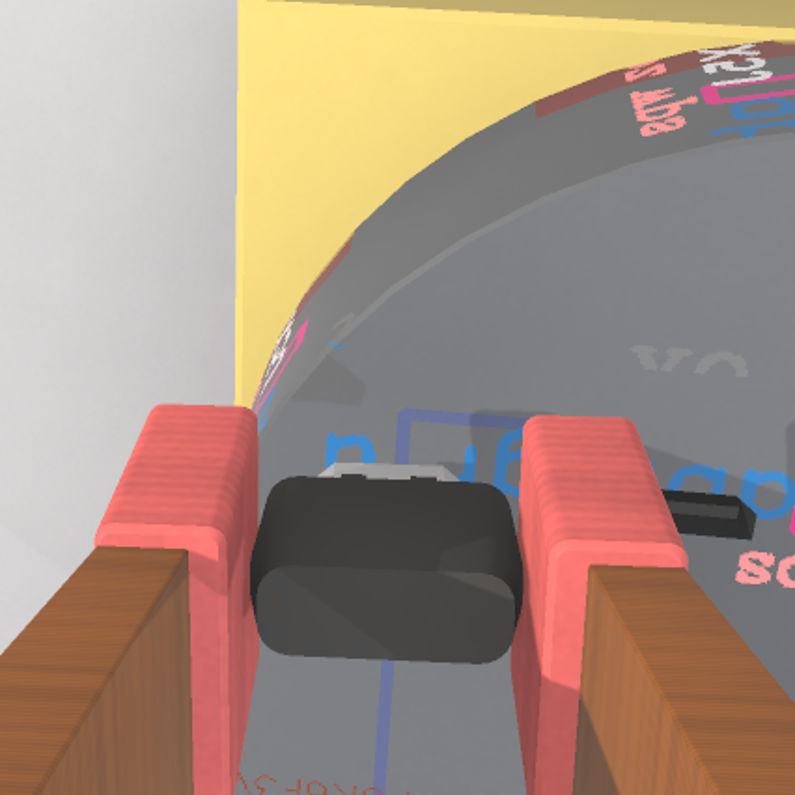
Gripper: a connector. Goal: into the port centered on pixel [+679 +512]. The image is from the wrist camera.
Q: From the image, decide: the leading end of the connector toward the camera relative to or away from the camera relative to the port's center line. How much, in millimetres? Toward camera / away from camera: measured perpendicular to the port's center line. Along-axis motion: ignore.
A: 9 mm toward

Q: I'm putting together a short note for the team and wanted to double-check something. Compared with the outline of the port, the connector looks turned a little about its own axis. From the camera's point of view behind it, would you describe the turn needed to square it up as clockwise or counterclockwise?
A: Clockwise

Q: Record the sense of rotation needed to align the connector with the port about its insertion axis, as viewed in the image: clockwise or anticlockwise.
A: clockwise

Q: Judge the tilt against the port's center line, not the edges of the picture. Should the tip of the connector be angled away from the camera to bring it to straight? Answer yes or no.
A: no

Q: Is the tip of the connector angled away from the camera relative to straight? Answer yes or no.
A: yes

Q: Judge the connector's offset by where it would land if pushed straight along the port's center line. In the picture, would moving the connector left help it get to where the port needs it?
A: No

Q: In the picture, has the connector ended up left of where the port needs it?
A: Yes

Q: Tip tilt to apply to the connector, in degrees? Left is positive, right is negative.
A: -4°

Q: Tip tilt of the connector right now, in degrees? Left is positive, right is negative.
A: +4°
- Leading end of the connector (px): (388, 486)
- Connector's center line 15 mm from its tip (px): (386, 545)
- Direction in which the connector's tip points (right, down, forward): [0.09, -0.20, 0.98]
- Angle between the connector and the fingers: 6 degrees
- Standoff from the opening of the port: 9 mm
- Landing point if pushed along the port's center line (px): (394, 437)
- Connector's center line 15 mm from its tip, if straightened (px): (376, 585)
